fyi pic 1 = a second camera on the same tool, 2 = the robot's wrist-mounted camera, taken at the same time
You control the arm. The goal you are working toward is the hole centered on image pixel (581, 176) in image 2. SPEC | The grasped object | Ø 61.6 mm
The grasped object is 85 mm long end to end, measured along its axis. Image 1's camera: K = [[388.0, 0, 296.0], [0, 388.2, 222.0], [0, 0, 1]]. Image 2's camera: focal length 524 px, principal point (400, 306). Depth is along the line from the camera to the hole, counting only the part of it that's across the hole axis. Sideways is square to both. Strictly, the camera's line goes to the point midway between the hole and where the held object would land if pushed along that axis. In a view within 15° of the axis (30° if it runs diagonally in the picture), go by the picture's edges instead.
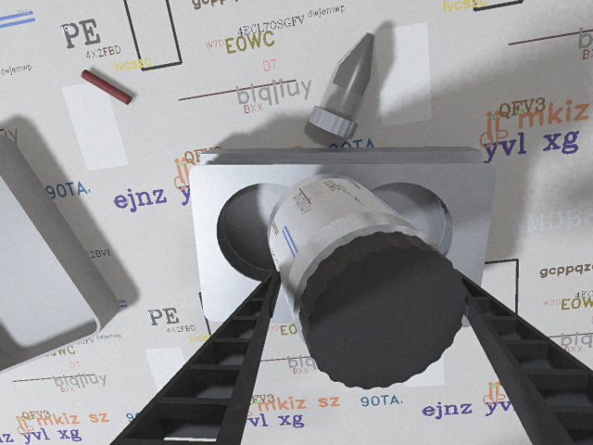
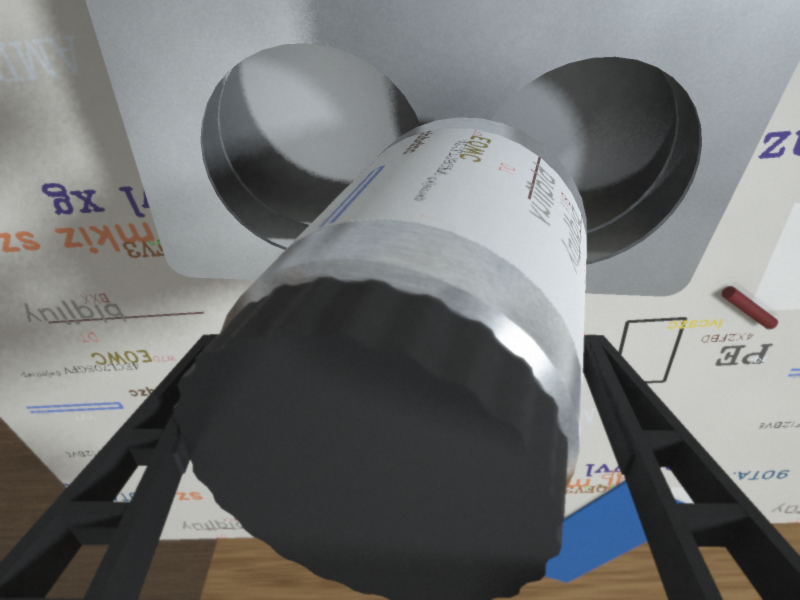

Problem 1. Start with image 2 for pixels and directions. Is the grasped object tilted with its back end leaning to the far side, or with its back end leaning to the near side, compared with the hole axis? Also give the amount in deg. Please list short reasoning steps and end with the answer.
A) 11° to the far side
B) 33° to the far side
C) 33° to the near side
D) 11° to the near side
Leading end at (466, 231)
50 mm back along its center line: (417, 343)
If it were straight, that would be at (485, 366)
The difference has a component of 34.1 px to the near side
At about 3.71 px/mm, that's 34.1 / 3.71 = 9.2 mm
Its back end leans asin(9.2 / 50) = 11° that way, so its leading end points to the far side
Answer: D
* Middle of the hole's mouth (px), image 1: (268, 235)
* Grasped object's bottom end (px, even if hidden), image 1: (323, 228)
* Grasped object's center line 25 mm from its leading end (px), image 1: (336, 247)
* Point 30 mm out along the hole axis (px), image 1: (260, 254)
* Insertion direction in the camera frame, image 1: [0.07, -0.31, 0.95]
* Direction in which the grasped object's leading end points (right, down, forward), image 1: [-0.20, -0.37, 0.91]
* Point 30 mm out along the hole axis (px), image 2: (612, 233)
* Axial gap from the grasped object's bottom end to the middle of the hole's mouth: 15.8 mm
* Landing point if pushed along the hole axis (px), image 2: (462, 202)
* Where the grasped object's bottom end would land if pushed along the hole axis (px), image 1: (323, 219)

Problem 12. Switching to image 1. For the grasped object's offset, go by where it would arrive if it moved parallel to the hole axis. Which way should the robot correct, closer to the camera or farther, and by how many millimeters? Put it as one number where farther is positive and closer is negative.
+17.4 mm

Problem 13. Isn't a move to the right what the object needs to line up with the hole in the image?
No

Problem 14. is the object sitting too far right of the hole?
yes
